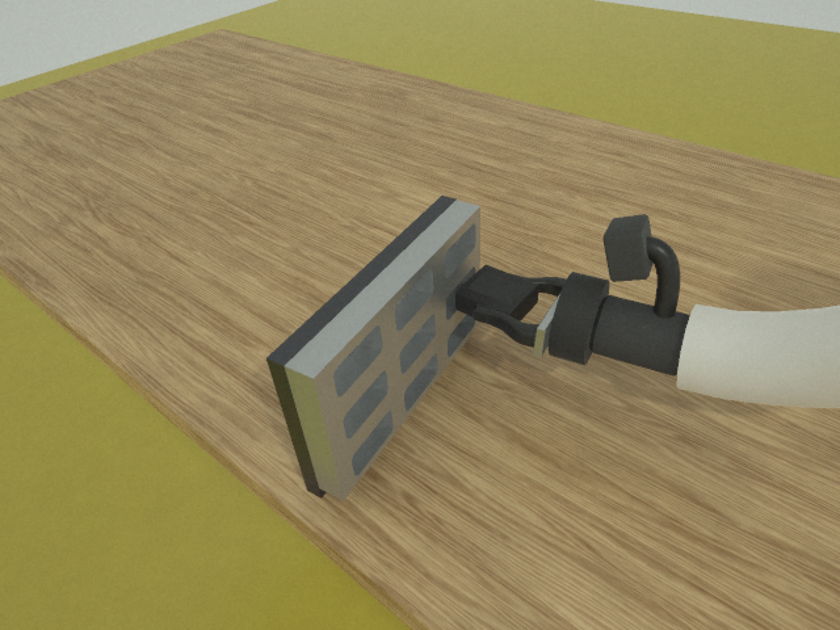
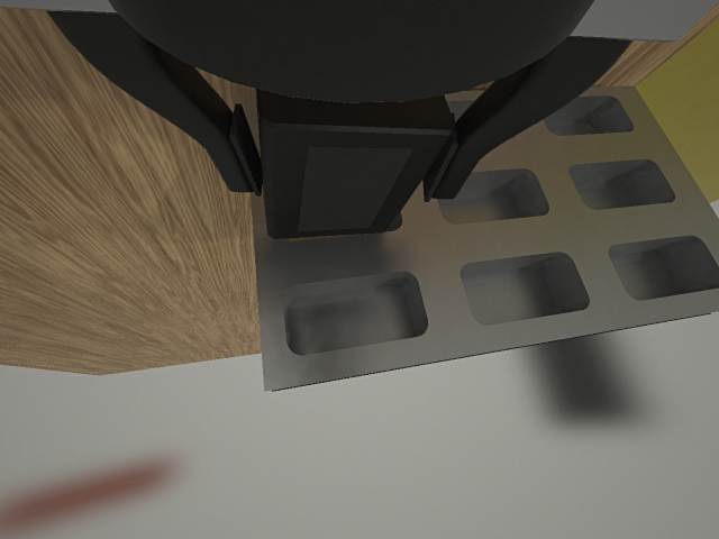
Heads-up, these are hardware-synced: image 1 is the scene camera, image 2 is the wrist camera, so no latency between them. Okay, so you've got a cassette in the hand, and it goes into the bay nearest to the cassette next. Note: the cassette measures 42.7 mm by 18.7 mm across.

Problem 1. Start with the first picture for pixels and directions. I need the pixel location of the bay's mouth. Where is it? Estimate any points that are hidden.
[461, 293]

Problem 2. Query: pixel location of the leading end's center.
[470, 286]

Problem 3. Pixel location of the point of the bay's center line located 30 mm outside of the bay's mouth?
[496, 304]

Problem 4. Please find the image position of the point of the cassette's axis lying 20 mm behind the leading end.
[493, 295]

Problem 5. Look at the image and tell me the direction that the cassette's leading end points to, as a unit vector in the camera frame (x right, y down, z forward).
[-0.79, -0.37, 0.49]

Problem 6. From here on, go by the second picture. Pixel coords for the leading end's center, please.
[327, 213]

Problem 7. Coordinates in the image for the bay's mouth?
[338, 208]

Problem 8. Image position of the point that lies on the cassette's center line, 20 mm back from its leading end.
[338, 176]

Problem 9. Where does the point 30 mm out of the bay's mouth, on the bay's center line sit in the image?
[345, 151]

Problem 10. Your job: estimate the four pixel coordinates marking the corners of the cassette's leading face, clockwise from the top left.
[265, 193], [377, 191], [387, 231], [269, 238]

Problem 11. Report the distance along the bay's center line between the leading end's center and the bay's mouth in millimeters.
5.7 mm

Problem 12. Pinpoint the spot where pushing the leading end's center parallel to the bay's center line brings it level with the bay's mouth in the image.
[327, 221]

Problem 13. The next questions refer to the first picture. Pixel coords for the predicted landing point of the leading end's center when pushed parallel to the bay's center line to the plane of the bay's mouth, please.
[464, 284]

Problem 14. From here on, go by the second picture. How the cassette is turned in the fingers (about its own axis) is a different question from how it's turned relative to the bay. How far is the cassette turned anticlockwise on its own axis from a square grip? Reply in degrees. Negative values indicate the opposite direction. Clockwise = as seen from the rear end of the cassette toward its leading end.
11.2

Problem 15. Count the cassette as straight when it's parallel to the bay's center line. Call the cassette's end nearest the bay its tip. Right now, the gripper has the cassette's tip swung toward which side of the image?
Left

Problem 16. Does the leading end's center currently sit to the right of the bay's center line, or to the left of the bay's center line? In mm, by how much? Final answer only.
3.6 mm left

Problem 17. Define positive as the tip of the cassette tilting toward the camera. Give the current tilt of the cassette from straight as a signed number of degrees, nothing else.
1.6

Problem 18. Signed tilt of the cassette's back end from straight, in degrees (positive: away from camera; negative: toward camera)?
+1.6°

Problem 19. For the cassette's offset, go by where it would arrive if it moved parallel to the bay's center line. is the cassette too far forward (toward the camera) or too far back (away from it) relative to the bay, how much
too far forward, 5.9 mm

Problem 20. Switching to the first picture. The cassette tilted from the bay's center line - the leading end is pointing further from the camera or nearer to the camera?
further

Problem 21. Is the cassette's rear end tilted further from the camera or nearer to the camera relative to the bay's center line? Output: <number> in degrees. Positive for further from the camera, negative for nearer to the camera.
-4.9
